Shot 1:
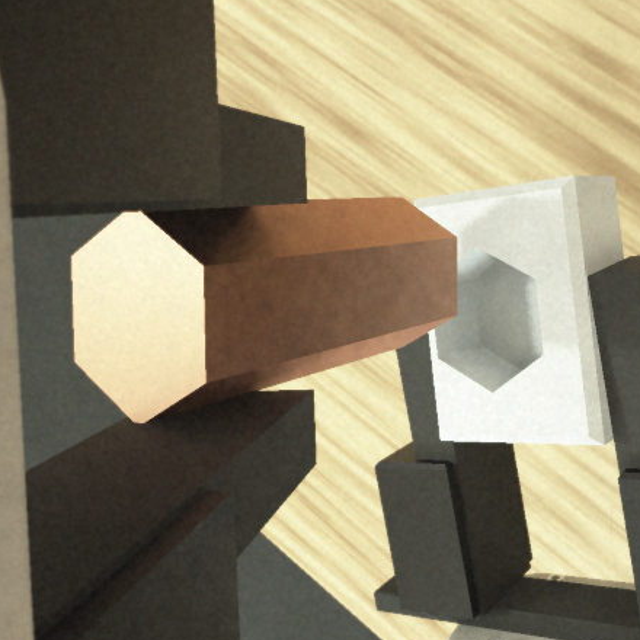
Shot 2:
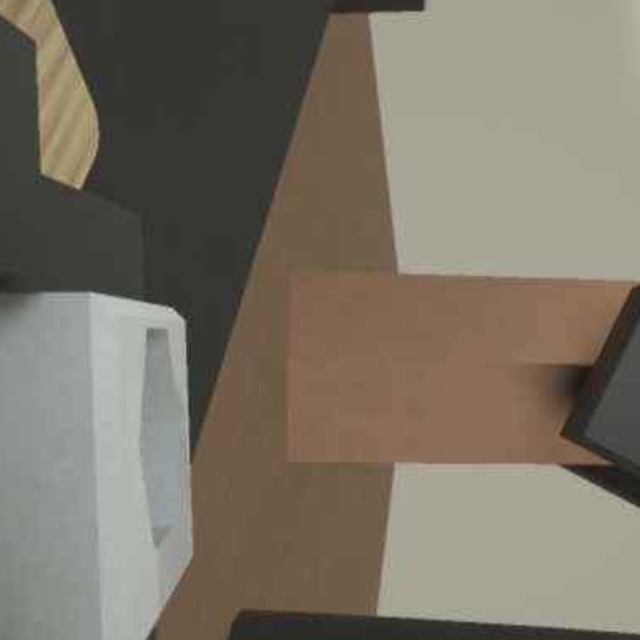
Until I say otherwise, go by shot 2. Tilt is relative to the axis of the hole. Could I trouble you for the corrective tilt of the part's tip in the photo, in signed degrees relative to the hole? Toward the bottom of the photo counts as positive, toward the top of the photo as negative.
+3°
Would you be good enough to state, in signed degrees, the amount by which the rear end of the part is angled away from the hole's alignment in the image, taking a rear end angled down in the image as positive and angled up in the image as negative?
+3°
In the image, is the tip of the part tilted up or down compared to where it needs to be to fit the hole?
up
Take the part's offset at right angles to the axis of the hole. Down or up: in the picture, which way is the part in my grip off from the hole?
up
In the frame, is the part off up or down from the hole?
up
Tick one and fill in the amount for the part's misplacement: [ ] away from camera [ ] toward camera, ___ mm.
Away from camera, 12 mm
